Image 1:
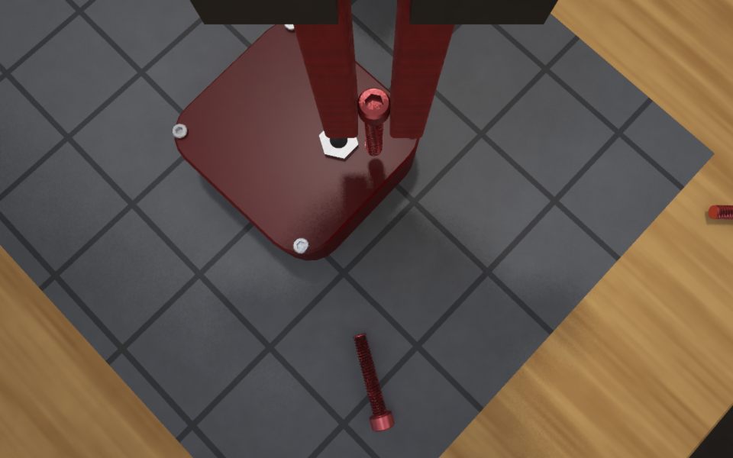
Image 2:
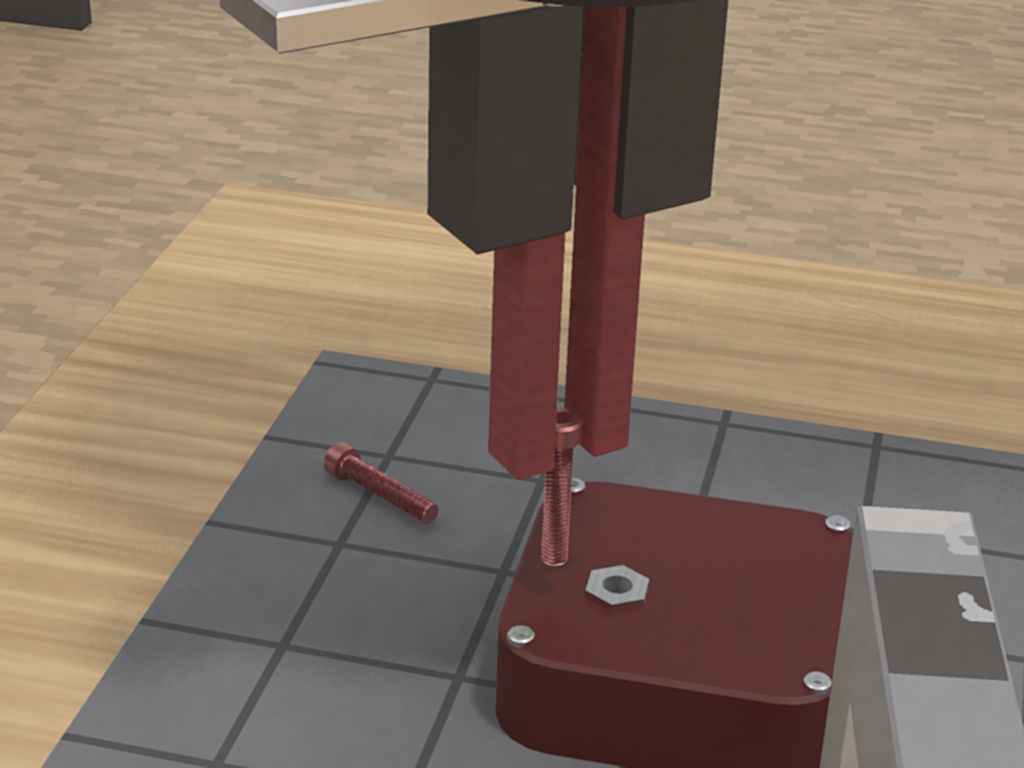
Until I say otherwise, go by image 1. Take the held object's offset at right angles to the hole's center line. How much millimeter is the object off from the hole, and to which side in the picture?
10 mm to the right

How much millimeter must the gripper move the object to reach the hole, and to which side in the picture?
10 mm to the left

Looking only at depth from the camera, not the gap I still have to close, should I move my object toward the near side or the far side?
Toward the far side.

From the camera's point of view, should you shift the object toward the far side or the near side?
The far side

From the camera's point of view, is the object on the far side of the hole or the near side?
The near side
